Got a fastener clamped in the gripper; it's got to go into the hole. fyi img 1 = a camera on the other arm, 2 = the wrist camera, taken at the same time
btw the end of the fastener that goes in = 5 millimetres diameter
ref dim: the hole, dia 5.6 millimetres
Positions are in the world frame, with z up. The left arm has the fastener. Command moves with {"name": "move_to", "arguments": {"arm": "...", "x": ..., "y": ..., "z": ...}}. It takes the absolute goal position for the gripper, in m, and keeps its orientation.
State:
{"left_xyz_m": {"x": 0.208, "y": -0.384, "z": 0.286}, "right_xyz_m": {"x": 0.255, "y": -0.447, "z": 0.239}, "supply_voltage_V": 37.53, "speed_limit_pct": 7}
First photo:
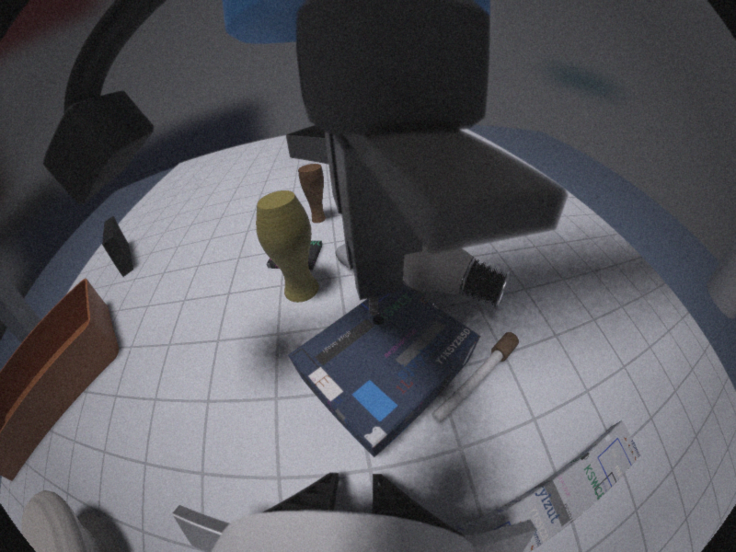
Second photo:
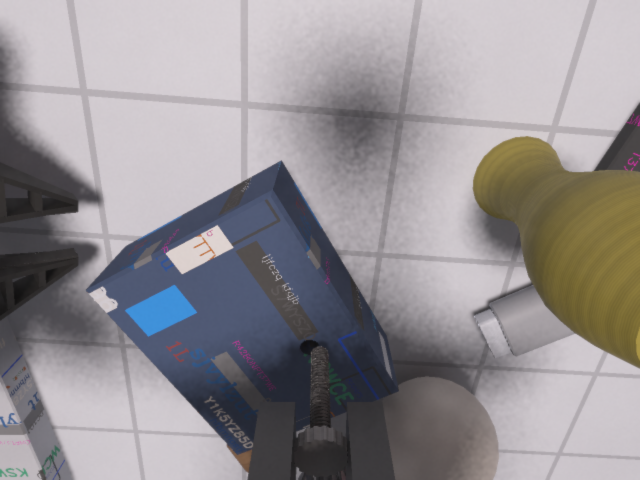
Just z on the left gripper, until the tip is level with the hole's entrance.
{"name": "move_to", "arguments": {"arm": "left", "x": 0.208, "y": -0.384, "z": 0.282}}
